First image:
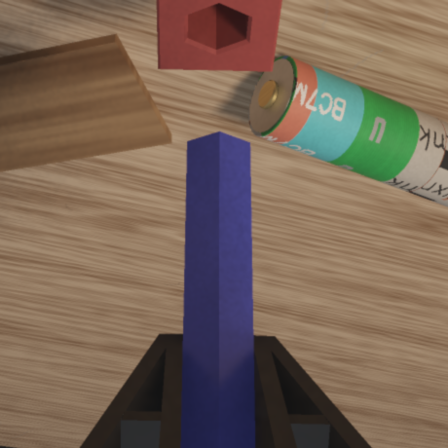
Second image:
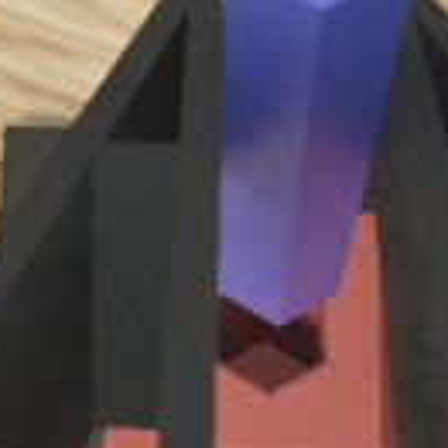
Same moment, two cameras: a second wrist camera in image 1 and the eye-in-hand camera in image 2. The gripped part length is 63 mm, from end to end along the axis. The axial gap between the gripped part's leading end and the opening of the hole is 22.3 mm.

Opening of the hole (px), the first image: (217, 29)
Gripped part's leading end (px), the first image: (217, 152)
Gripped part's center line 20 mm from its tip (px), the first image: (217, 279)
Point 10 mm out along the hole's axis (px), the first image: (217, 82)
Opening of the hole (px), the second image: (272, 326)
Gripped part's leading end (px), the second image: (279, 257)
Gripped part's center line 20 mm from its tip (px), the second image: (289, 177)
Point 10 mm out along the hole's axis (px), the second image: (275, 298)
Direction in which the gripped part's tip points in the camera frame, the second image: [-0.01, 0.44, 0.90]
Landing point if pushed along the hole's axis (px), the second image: (271, 326)
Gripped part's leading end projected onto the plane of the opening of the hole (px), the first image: (218, 30)
